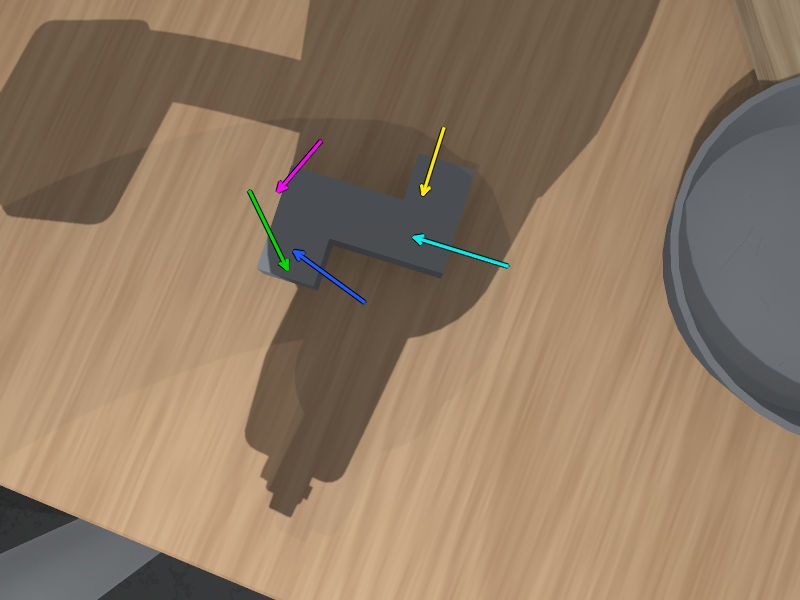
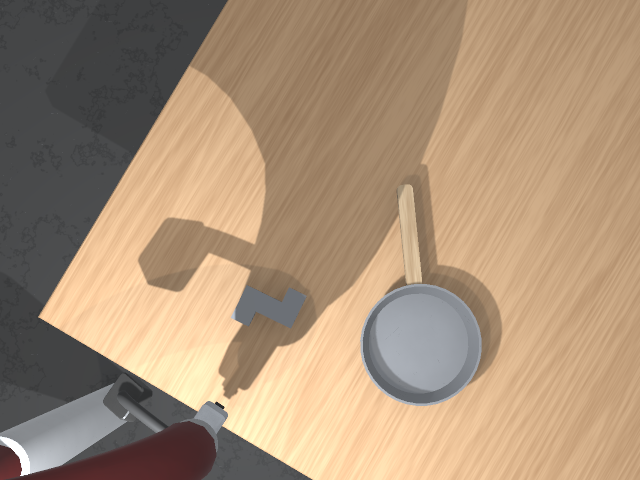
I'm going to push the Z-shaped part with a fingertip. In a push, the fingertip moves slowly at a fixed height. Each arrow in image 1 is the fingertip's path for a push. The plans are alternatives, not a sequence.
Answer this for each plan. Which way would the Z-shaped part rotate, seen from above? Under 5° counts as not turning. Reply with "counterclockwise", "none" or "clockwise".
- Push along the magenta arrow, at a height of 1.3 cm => counterclockwise
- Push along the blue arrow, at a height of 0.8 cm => clockwise
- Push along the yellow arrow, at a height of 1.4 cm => clockwise
